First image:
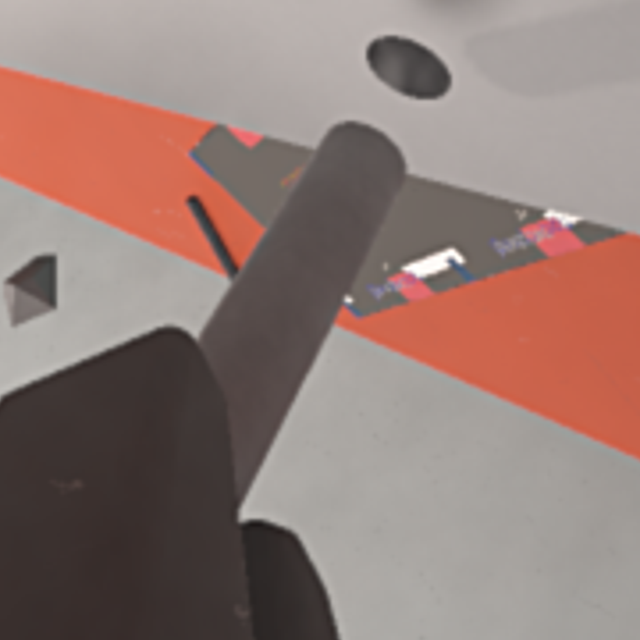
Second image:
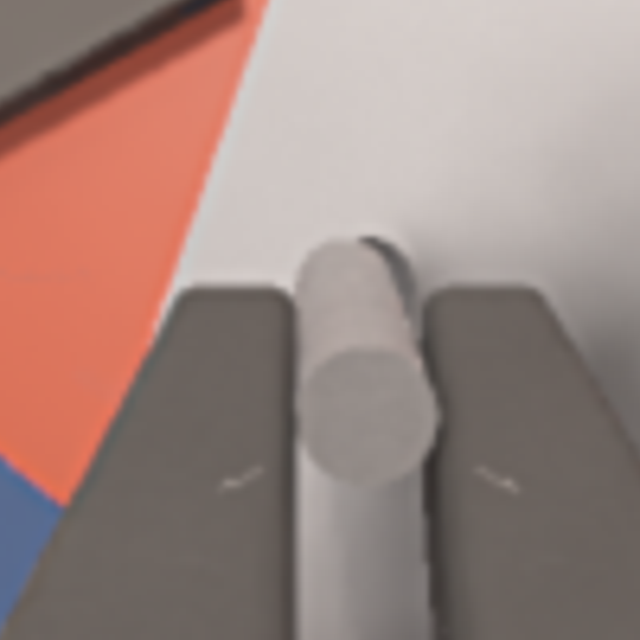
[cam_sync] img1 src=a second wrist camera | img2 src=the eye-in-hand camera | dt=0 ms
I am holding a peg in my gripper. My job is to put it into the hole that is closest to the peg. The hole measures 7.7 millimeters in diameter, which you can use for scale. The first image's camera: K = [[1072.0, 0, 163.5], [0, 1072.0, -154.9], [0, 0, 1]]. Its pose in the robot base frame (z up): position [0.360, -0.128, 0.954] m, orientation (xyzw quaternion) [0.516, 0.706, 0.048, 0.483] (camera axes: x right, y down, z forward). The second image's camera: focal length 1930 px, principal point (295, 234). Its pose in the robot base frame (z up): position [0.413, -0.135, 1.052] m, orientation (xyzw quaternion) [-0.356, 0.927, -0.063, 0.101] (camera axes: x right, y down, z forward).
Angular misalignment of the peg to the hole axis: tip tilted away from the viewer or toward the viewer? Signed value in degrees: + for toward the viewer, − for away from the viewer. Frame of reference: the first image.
-14
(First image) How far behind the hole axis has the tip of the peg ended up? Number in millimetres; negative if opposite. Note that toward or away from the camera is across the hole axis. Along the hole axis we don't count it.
0.0
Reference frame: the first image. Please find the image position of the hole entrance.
(408, 68)
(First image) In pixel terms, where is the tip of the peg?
(363, 159)
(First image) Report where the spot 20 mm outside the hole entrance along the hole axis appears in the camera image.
(314, 261)
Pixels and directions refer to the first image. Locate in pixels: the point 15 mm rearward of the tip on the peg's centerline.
(288, 291)
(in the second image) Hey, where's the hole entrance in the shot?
(366, 286)
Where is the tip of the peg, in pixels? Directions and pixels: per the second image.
(344, 286)
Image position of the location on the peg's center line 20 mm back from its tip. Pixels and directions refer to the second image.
(352, 332)
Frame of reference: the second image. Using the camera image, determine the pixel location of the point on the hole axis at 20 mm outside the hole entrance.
(318, 287)
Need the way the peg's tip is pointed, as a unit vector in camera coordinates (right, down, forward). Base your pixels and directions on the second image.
[0.00, -0.12, 0.99]
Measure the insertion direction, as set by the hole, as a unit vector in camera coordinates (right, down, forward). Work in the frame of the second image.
[0.20, 0.02, 0.98]
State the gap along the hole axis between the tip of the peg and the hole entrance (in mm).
10.2
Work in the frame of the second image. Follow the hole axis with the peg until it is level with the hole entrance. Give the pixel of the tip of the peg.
(367, 286)
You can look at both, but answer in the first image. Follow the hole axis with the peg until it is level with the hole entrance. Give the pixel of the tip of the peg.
(408, 68)
